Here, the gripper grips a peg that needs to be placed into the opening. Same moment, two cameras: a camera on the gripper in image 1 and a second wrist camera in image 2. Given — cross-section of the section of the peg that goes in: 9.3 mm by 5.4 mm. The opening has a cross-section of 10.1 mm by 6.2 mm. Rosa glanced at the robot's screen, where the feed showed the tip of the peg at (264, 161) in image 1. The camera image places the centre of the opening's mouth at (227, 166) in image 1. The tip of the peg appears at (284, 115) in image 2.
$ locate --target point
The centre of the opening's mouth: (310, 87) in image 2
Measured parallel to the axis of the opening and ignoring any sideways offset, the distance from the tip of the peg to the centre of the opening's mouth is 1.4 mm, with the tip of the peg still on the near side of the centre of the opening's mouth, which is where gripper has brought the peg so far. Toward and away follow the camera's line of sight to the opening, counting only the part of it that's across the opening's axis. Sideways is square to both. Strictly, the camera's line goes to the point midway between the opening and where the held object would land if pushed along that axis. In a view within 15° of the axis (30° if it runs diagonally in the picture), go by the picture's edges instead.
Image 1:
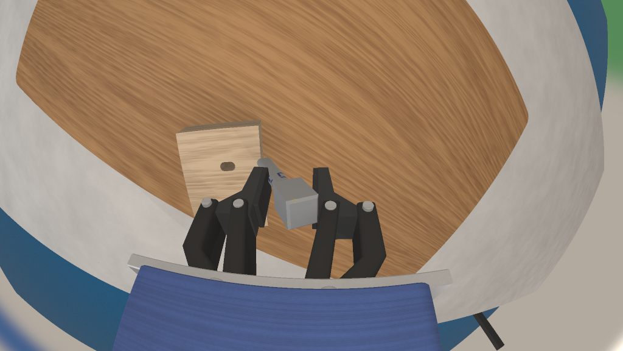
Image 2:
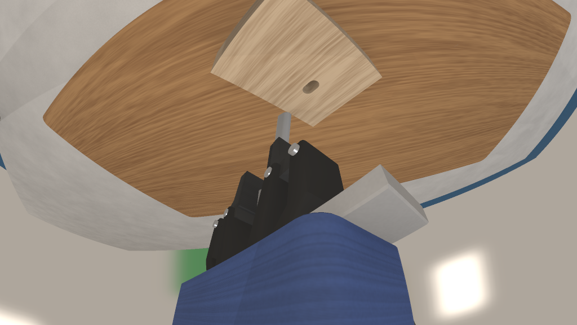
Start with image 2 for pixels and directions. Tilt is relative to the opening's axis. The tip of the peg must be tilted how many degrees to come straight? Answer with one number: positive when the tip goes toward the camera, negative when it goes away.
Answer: -11°

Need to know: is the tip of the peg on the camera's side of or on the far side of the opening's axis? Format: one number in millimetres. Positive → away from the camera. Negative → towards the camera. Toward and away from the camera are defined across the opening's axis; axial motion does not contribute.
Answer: 17.0

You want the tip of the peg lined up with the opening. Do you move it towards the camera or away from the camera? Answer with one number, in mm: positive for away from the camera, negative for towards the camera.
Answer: -17.0

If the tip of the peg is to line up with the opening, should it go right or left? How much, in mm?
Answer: 17.2 mm right

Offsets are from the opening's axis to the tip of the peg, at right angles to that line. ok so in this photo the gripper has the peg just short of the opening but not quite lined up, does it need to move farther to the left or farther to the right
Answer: farther to the right

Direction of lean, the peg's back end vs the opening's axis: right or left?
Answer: left

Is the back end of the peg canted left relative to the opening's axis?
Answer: yes
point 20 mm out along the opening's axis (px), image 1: (220, 179)
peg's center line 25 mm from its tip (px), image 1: (275, 176)
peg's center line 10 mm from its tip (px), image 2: (282, 130)
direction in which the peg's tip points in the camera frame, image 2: [0.09, -0.94, 0.32]
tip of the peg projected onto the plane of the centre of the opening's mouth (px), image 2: (284, 113)
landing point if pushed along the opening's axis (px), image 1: (264, 161)
